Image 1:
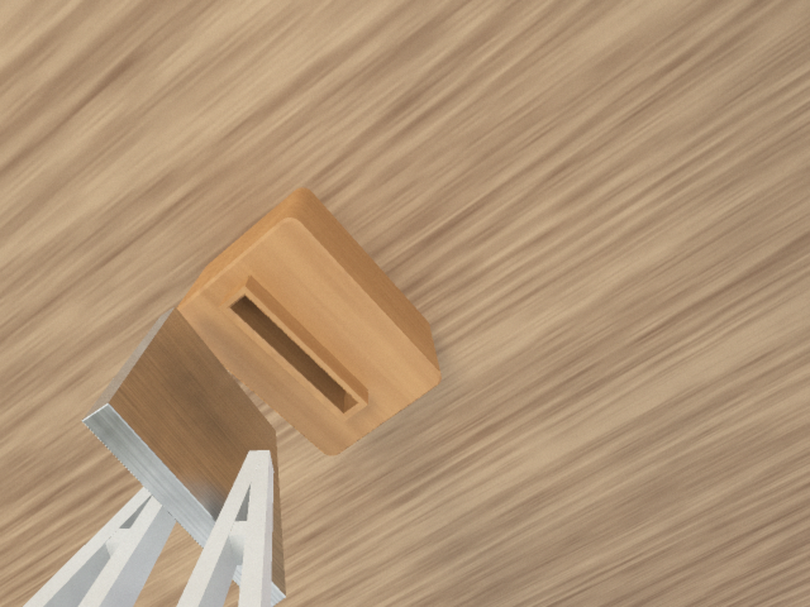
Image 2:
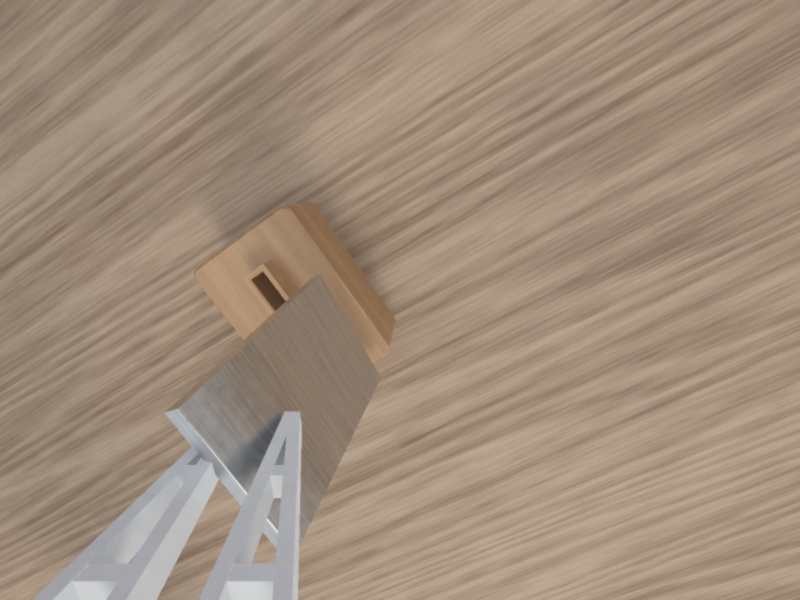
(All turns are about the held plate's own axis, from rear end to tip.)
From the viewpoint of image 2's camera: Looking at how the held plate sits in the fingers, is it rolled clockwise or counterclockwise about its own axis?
Counterclockwise
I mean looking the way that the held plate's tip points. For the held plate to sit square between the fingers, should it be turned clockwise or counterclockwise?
Clockwise
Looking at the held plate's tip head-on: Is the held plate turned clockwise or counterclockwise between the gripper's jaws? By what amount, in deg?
27.5° clockwise
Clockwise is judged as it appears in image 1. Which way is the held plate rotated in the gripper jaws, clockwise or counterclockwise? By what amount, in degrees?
27.5° counterclockwise
